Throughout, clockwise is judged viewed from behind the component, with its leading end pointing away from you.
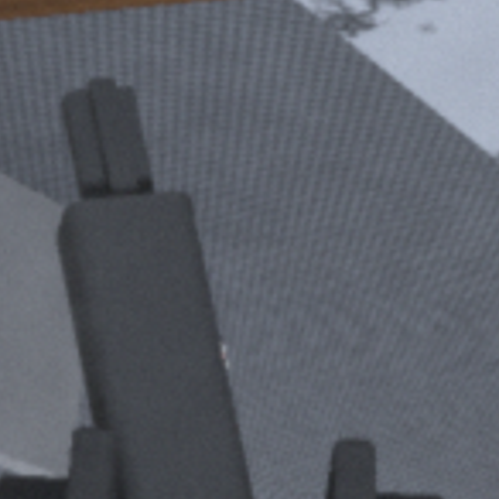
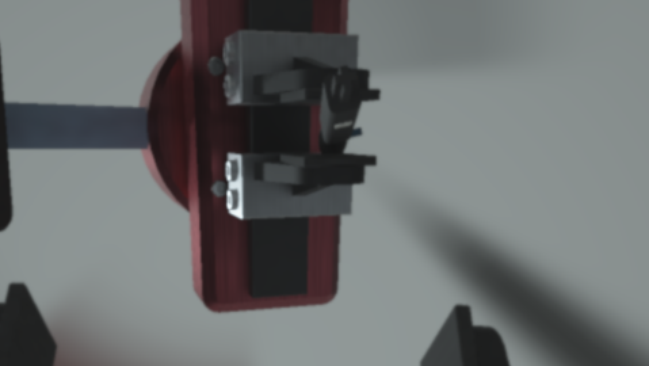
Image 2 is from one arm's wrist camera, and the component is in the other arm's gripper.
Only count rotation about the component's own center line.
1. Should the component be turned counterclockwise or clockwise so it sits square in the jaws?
counterclockwise

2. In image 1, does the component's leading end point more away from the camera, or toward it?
away
